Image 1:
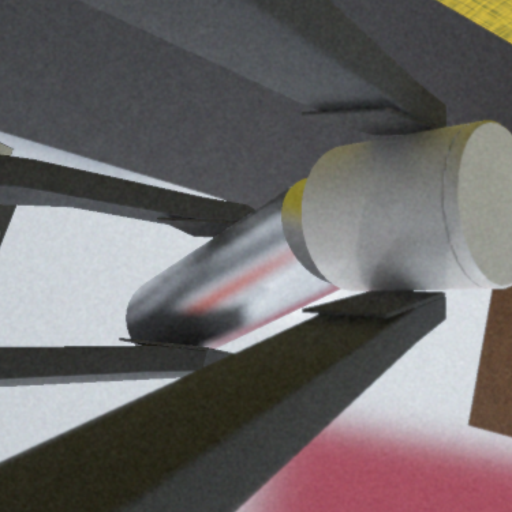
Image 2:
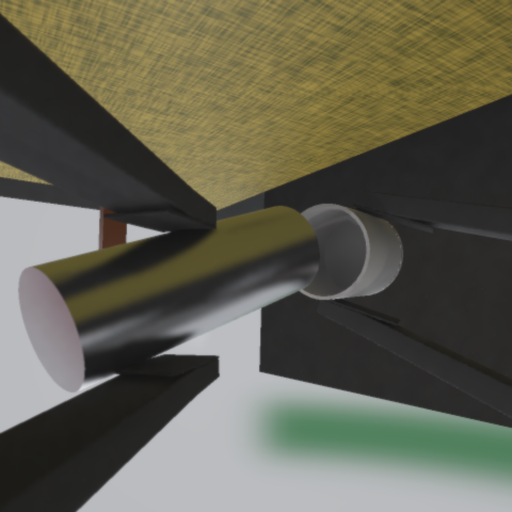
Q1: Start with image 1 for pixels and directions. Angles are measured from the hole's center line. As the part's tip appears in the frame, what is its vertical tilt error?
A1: Tip tilted up

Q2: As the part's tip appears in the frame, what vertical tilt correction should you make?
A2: Tip tilted down

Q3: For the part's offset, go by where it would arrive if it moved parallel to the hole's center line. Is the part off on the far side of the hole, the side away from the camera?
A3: Yes

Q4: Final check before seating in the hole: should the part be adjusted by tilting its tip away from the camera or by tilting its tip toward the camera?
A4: It should be adjusted by tilting its tip 5° away from the camera.

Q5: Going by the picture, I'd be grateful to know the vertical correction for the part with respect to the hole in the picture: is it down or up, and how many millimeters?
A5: Up, 2.4 mm

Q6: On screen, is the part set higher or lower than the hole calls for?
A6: lower
